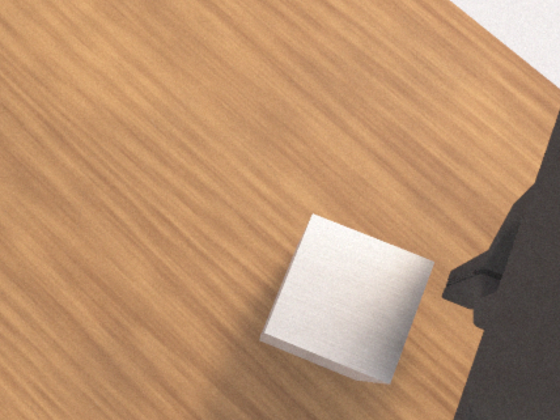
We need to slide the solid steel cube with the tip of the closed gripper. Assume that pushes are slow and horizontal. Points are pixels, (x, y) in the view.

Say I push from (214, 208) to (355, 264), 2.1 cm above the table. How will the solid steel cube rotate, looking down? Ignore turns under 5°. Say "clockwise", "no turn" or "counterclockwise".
clockwise
